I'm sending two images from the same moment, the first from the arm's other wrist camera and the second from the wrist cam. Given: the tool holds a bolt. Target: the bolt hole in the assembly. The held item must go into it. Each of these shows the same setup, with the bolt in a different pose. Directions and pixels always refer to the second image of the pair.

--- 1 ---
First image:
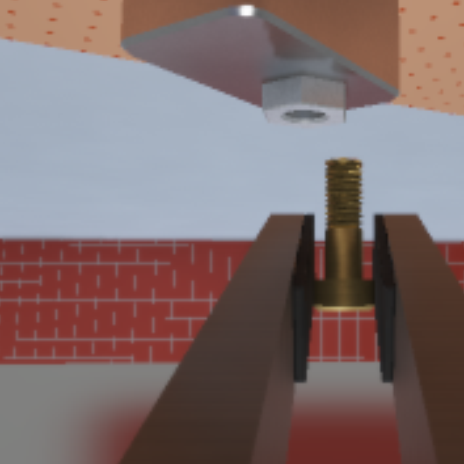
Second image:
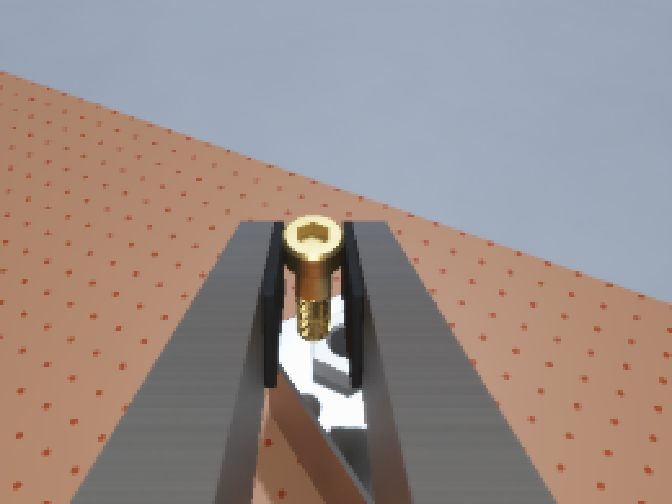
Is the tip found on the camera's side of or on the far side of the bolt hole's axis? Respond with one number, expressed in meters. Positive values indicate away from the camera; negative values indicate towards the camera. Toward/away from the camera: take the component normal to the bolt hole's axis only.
-0.0051

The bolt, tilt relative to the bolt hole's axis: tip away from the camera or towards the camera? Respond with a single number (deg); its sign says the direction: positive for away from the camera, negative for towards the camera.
0

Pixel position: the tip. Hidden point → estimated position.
[313, 328]

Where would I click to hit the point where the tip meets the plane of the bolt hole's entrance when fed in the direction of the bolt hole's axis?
[313, 356]

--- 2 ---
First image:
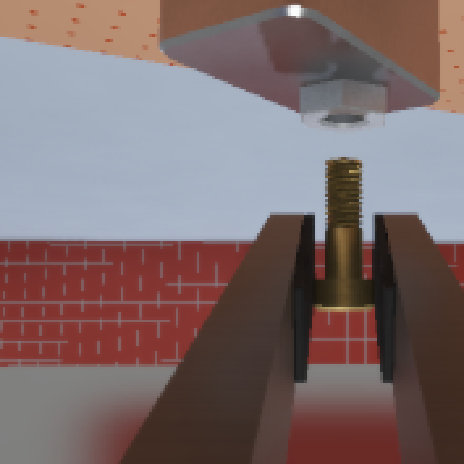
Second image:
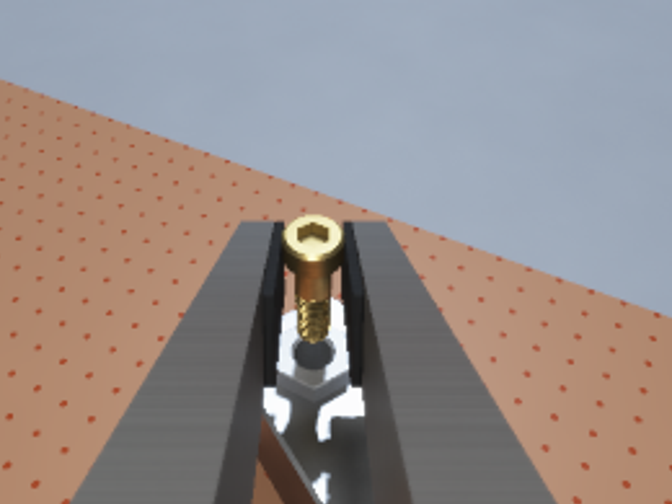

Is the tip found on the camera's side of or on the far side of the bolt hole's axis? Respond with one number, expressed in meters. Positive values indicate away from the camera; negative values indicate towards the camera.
0.0000

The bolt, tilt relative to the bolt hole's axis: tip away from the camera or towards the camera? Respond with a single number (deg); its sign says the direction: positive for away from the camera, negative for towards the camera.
0

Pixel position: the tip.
[313, 328]

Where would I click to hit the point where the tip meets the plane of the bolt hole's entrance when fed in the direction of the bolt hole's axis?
[313, 351]

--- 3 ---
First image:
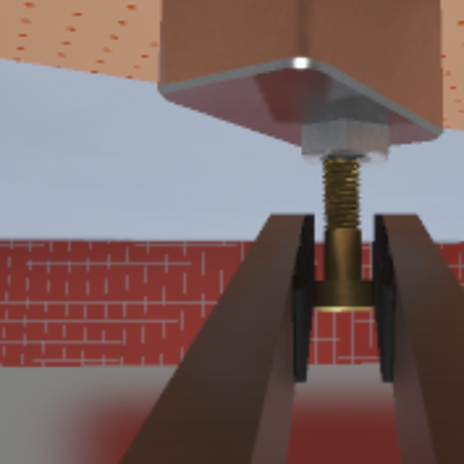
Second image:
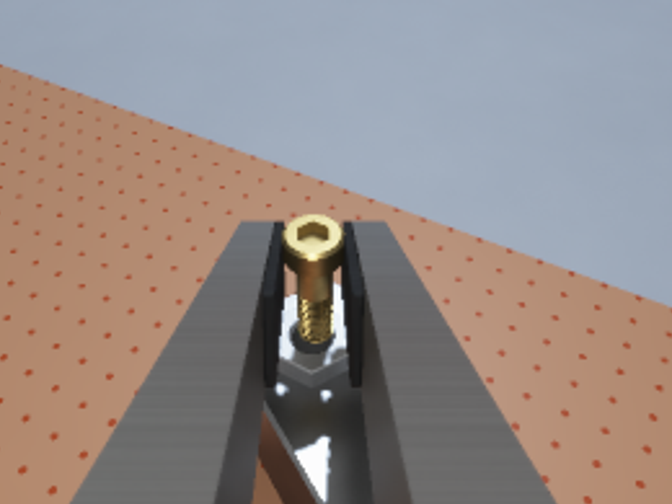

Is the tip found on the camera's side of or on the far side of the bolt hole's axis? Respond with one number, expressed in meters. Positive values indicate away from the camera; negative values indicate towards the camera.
0.0012

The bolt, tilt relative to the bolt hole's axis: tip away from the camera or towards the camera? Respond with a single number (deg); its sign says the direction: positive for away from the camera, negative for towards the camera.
0

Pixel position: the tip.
[315, 329]

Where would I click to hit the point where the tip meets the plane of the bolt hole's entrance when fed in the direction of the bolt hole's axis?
[315, 330]
